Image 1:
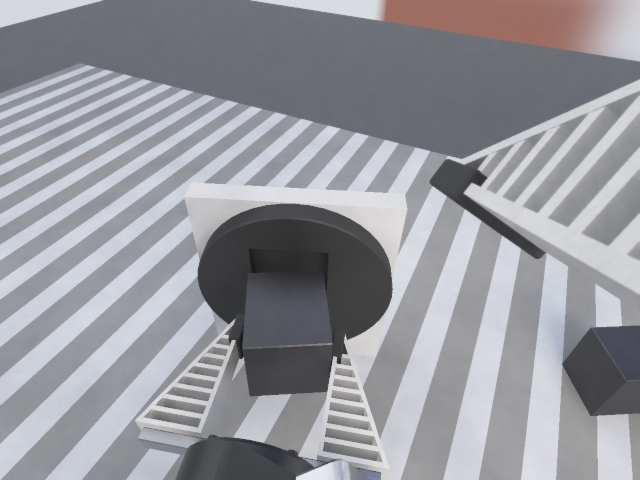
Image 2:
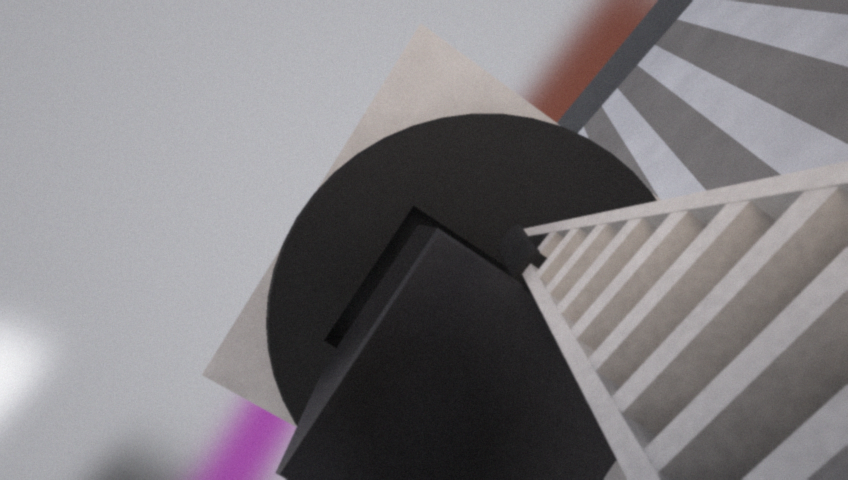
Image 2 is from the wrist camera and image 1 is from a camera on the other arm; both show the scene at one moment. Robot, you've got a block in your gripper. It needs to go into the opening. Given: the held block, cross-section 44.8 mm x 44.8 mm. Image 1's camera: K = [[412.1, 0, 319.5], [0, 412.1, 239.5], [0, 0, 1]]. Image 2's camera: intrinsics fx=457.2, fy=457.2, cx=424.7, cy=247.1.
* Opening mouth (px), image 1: (289, 277)
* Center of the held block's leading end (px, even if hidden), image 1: (286, 296)
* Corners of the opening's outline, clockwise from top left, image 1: (248, 248), (328, 252), (325, 304), (255, 299)
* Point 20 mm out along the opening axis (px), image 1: (285, 301)
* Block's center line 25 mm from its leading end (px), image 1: (287, 328)
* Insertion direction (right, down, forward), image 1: [0.06, -0.67, 0.74]
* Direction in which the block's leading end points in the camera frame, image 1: [-0.08, -0.63, 0.77]
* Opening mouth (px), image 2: (436, 317)
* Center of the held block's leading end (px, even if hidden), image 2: (441, 338)
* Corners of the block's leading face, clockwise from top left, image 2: (418, 227), (549, 314), (462, 445), (329, 363)
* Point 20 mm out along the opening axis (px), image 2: (441, 344)
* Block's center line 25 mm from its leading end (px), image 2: (453, 368)
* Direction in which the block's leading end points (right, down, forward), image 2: [-0.07, -0.06, 1.00]
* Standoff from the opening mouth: 16.1 mm
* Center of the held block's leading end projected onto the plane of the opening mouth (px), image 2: (437, 317)
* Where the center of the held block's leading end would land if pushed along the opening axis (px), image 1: (289, 278)
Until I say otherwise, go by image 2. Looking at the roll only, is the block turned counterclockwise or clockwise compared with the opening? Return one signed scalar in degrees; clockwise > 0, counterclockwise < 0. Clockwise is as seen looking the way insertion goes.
0
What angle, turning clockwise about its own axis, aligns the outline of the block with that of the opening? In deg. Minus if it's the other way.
0
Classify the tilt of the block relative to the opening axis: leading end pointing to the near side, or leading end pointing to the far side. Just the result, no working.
Far side
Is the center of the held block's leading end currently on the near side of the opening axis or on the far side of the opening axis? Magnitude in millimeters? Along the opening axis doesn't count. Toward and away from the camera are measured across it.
0.0 mm
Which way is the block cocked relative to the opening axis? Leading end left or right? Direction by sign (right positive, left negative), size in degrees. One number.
-3
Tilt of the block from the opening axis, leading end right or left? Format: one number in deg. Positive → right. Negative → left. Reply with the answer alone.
-3
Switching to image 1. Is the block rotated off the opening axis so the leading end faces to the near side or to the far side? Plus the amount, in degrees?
4 deg to the far side
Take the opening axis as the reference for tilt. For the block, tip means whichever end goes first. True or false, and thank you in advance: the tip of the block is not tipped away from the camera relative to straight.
False
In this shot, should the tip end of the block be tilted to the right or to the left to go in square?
It should be tilted to the right.
